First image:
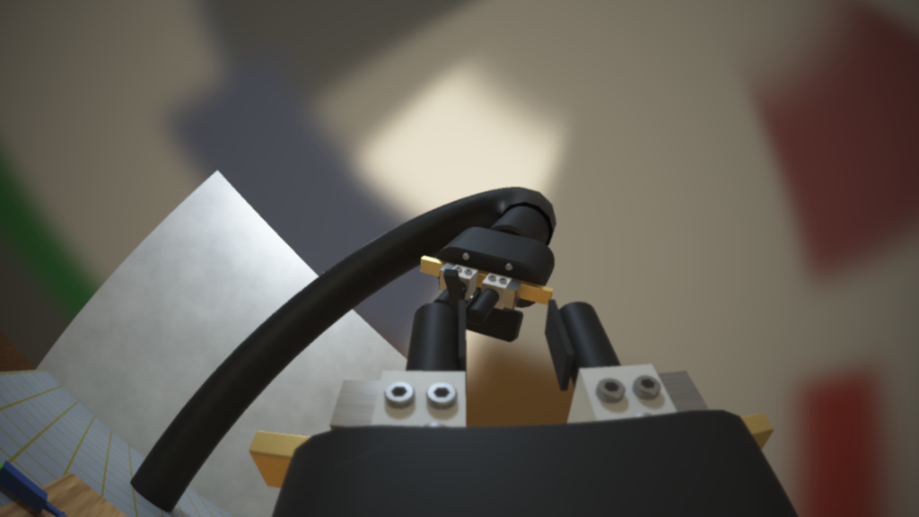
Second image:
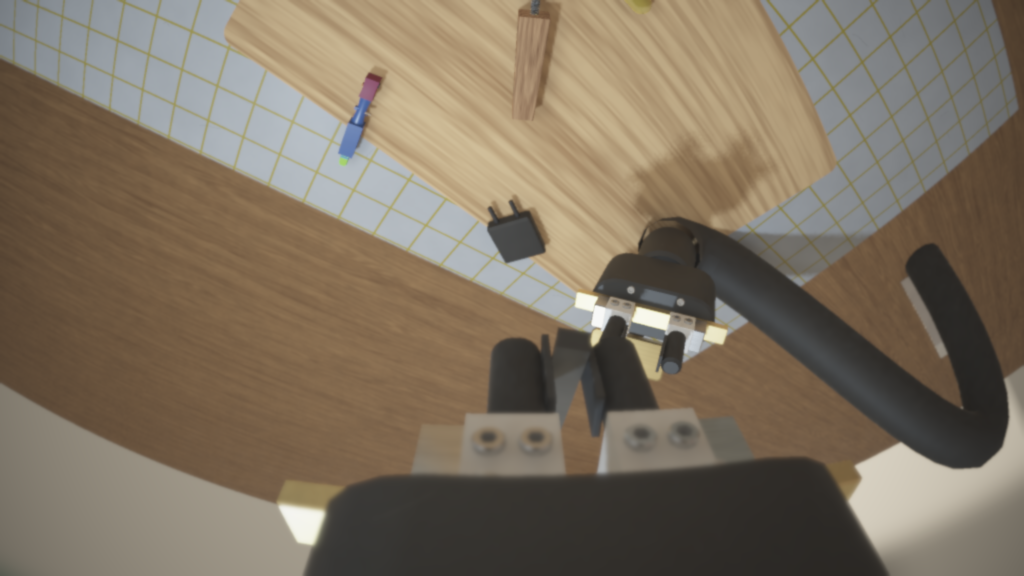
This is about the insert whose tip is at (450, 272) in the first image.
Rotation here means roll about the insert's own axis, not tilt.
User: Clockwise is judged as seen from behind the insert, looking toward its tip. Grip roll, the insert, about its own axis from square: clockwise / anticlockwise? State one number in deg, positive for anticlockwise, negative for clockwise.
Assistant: -10
